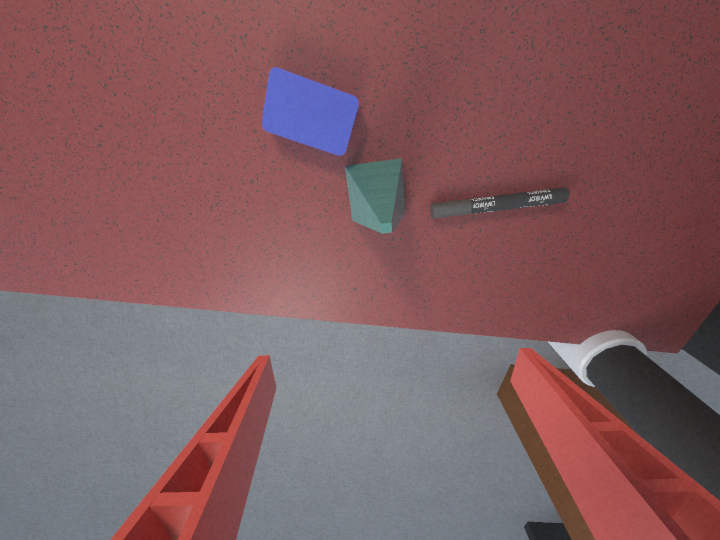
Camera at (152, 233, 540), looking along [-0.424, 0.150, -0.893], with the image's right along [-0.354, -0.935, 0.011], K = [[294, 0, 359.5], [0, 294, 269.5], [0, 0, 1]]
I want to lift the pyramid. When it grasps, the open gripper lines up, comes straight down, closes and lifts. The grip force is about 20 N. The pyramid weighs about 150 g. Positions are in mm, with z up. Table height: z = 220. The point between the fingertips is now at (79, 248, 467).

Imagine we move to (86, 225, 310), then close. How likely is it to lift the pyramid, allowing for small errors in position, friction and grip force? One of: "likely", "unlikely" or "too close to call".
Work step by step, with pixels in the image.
Open fingertips: (344, 206) and (446, 203)
Their height above the table: 90 mm
Way in: clear.
The fingers overlap it by 33 mm from their tips.
Width at the pads: 22 mm
Once gripped, the pads press on it about 10° from head-on.
Weight: about 150 g
Center of mass: (378, 198), 6 mm horizontally from the middle of where it's gripped
The pads can hold that.
Answer: likely

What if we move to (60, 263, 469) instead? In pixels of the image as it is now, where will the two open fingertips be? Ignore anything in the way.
(260, 423) and (480, 417)

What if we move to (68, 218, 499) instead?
(373, 472) and (710, 463)

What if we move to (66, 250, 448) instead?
(296, 359) and (491, 353)
